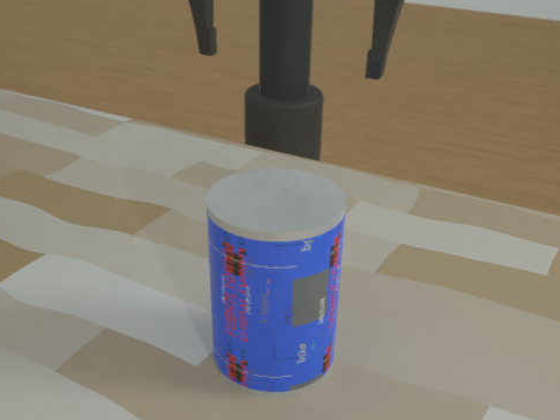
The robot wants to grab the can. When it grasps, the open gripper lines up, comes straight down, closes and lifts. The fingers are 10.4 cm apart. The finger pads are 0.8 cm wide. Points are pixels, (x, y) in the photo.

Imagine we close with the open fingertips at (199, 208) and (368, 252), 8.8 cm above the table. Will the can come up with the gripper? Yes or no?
Yes
